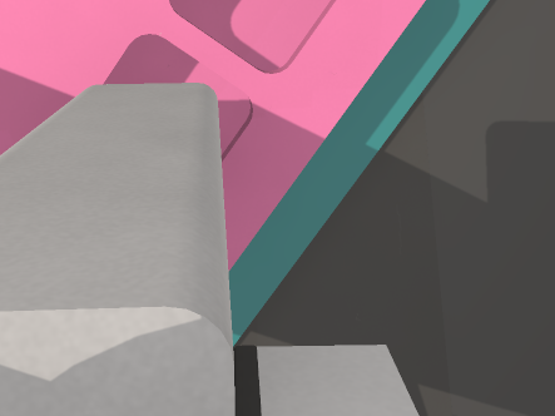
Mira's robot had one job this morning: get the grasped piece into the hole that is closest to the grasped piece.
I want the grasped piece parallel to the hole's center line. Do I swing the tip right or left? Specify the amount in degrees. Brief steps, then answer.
Tip at [150, 151]
50 mm back along its center line: [125, 218]
If it were straight, that would be at [146, 227]
The difference has a component of 21.1 px left
At about 5.66 px/mm, that's 21.1 / 5.66 = 3.7 mm
Its back end leans asin(3.7 / 50) = 4° that way, so its tip points right
Answer: 4° left

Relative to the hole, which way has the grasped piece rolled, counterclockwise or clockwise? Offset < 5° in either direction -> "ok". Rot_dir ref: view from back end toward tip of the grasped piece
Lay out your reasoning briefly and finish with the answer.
Across its tip, its midline runs from [82, 152] to [218, 149]
Matched to the hole, that would run from [92, 113] to [206, 187]
So it's rolled about 36° counterclockwise
Answer: Counterclockwise

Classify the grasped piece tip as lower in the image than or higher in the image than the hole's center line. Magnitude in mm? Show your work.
Tip at [150, 151], hole at [164, 123]
Gap along the axis ≈ 8.0 mm
Pushed straight in, it lands at [151, 142]
Its miss has a component of 18.5 px down in the image
Scale that way ≈ 3.67 px/mm
Offset = 18.5 / 3.67 = 5.0 mm
Answer: 5.0 mm lower

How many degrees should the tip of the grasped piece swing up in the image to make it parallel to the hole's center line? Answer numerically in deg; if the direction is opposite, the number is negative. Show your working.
Tip at [150, 151]
50 mm back along its center line: [125, 218]
If it were straight, that would be at [146, 227]
The difference has a component of 9.5 px up in the image
At about 5.25 px/mm, that's 9.5 / 5.25 = 1.8 mm
Its back end leans asin(1.8 / 50) = 2° that way, so its tip points down in the image
Answer: 2
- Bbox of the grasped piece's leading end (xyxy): [78, 82, 219, 217]
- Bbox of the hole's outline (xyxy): [63, 23, 262, 216]
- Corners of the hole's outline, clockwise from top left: [143, 23], [262, 104], [183, 216], [63, 143]
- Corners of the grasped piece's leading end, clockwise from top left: [78, 84], [217, 82], [219, 214], [86, 217]
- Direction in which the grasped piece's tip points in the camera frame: [-0.04, -0.20, 0.98]
